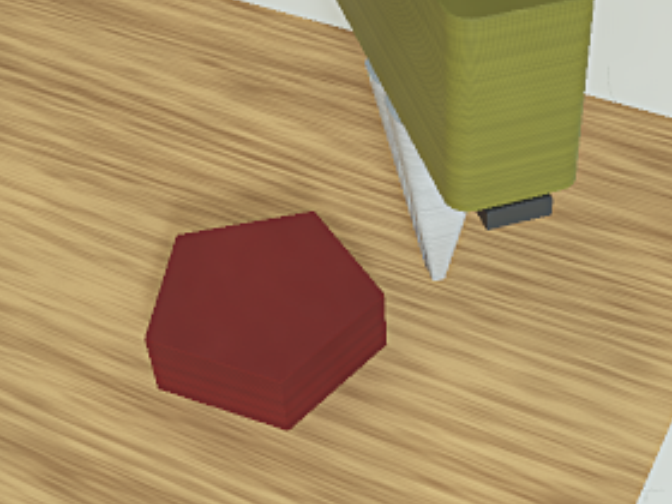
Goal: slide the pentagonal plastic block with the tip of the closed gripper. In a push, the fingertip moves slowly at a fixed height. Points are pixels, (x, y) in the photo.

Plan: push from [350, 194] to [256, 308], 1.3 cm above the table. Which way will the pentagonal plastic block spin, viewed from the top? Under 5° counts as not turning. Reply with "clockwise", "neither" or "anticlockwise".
anticlockwise
